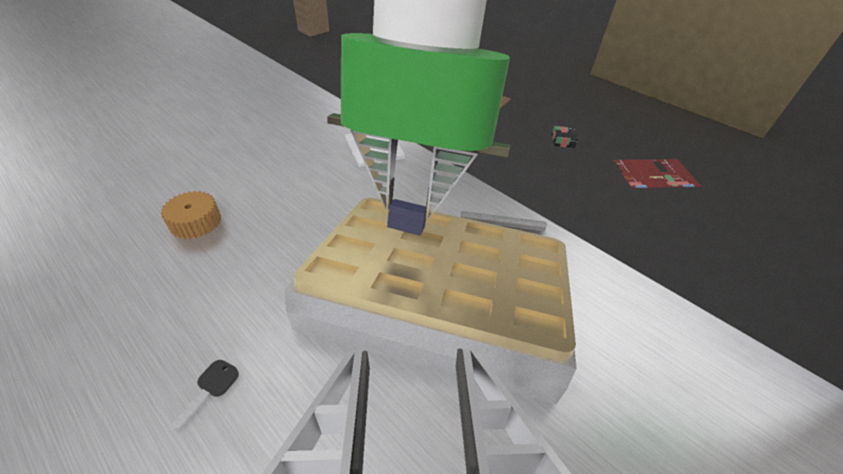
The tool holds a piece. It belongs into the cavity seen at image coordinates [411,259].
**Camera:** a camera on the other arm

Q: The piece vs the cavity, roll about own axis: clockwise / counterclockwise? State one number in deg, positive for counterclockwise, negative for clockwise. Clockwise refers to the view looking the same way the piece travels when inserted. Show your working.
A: Across its leading end, its midline runs from (390, 223) to (422, 232)
Matched to the cavity, that would run from (390, 223) to (422, 232)
So it's rolled about 0°
Answer: 0

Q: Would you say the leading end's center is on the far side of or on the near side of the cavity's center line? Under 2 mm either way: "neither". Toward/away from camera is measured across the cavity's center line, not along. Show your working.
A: Leading end at (406, 227), cavity at (411, 259)
Gap along the axis ≈ 21.9 mm
Pushed straight in, it lands at (403, 250)
Its miss has a component of 7.7 px to the far side
Scale that way ≈ 0.68 px/mm
Offset = 7.7 / 0.68 = 11.3 mm
Answer: Far side

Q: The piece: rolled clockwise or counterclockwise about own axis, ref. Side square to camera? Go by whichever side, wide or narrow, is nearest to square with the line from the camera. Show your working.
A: Across its leading end, its midline runs from (390, 223) to (422, 232)
Square to the camera, that would run from (389, 225) to (422, 230)
So it's rolled about 12° clockwise
Answer: Clockwise

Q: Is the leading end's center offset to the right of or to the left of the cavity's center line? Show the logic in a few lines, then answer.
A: Leading end at (406, 227), cavity at (411, 259)
Gap along the axis ≈ 21.9 mm
Pushed straight in, it lands at (403, 250)
Its miss has a component of 8.7 px left
Scale that way ≈ 1.22 px/mm
Offset = 8.7 / 1.22 = 7.1 mm
Answer: Left

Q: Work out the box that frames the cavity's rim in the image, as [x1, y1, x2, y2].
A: [386, 247, 435, 271]

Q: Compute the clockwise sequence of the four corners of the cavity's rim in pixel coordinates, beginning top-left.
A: (394, 247), (435, 257), (429, 271), (386, 260)

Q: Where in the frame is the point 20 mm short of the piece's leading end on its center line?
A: (408, 206)

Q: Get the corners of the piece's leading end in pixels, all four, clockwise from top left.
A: (392, 220), (424, 228), (420, 235), (387, 227)

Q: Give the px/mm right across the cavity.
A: 1.2

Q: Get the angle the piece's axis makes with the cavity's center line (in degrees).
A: 2 degrees
